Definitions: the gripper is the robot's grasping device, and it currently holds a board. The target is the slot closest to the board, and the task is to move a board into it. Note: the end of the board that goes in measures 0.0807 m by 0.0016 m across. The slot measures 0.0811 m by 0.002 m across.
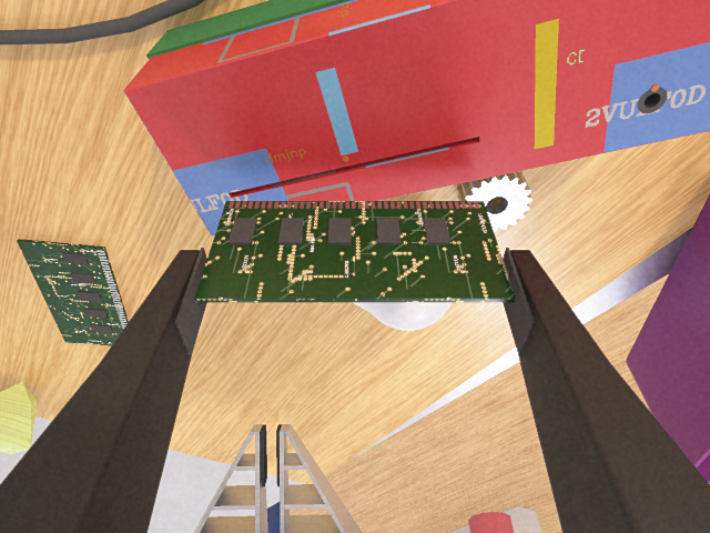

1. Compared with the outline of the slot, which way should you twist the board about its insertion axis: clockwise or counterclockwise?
Twist it counterclockwise.
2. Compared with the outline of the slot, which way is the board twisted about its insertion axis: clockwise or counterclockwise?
It's twisted clockwise.
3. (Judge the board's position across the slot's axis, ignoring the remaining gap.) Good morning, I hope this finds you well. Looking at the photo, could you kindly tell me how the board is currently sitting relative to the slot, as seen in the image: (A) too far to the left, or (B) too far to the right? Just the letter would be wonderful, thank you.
B
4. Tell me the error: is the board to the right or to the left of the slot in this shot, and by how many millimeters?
To the right, 1.8 millimeters
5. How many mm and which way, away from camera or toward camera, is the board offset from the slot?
7.8 mm away from the camera.
